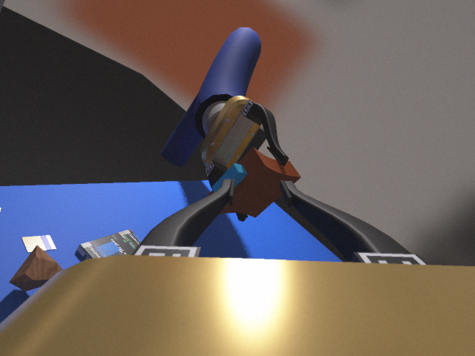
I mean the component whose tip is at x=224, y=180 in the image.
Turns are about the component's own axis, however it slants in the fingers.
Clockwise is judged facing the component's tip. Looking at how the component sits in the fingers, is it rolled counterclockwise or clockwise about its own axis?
Clockwise
